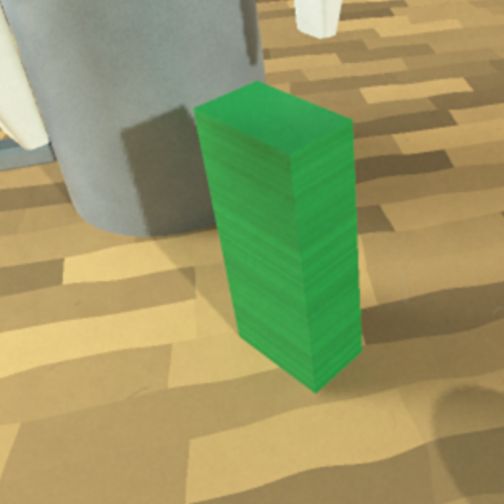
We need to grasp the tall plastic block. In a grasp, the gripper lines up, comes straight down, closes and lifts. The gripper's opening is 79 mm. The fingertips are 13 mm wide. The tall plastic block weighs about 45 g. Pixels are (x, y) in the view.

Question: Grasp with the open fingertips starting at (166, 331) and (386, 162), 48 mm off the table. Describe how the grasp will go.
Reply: It's held firmly, and lifts cleanly.
